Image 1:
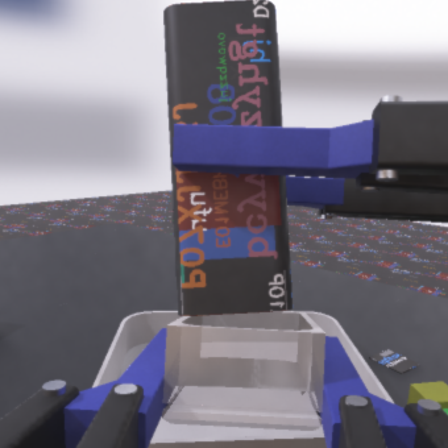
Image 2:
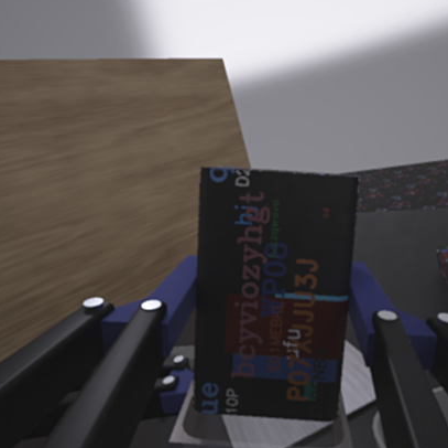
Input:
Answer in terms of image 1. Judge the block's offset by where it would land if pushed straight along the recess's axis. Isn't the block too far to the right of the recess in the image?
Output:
No
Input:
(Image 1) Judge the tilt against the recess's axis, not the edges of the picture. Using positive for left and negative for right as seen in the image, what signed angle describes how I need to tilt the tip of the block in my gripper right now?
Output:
6°
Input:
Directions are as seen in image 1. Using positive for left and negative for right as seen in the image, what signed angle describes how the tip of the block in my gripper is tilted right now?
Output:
-6°
